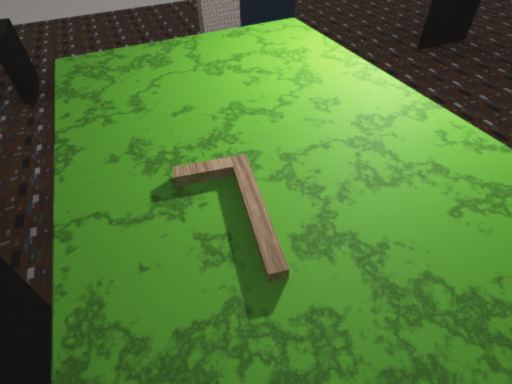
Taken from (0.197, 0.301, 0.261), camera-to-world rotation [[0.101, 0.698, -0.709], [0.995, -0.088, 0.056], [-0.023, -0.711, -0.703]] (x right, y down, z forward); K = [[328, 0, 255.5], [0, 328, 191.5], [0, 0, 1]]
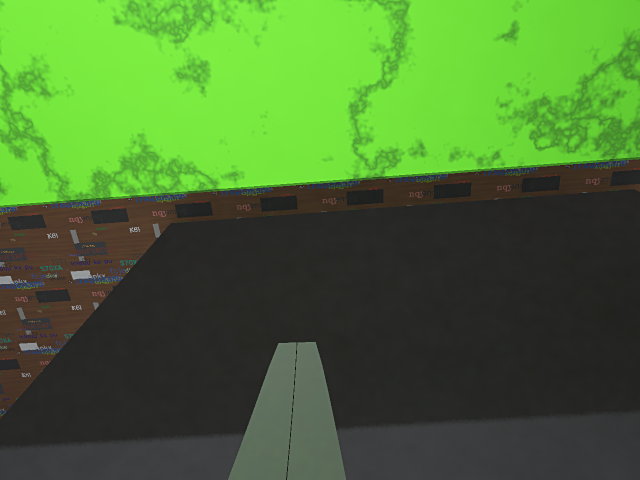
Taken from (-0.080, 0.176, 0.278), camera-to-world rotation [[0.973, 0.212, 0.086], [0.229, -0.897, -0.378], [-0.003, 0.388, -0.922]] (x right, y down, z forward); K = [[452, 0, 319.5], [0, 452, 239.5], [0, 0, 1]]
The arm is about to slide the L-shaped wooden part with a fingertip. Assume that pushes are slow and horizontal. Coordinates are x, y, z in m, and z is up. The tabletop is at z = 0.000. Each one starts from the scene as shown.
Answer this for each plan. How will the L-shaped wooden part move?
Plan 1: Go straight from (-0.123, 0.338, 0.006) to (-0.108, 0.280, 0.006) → It slides, and turns counterclockwise by about 20° (seen from above).
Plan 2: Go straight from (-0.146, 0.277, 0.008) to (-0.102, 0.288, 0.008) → It slides along with almost no turn.
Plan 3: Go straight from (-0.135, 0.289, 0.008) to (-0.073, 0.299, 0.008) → It slides along with almost no turn.
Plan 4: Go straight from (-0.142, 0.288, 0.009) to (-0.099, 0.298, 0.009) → It slides along with almost no turn.
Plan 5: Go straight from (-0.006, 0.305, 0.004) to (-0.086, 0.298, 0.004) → It slides along with almost no turn.
